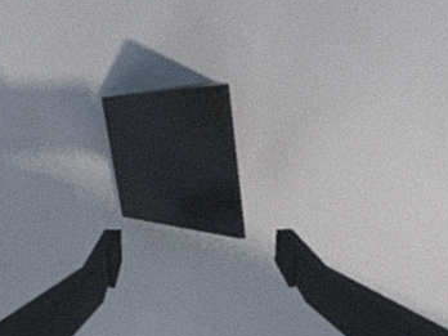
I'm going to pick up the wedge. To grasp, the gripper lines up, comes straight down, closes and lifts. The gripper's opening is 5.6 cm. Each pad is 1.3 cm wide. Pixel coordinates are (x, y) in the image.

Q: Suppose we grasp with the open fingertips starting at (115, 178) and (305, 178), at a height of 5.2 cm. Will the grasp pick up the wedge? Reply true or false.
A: false
